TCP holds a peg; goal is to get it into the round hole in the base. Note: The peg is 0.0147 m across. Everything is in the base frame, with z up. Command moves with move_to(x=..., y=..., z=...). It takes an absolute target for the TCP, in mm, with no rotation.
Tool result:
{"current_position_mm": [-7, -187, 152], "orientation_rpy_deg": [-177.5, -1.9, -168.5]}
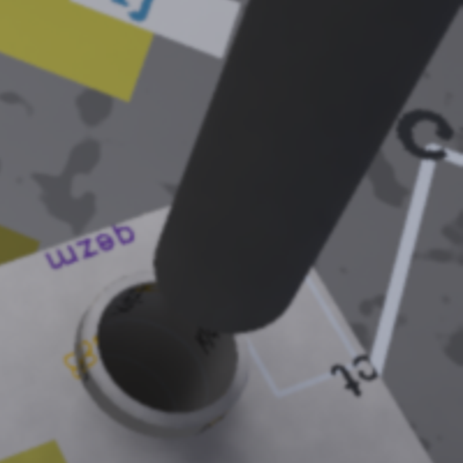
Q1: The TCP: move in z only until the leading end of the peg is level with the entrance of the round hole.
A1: move_to(x=-7, y=-187, z=131)
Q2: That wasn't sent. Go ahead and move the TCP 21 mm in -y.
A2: move_to(x=-7, y=-208, z=152)
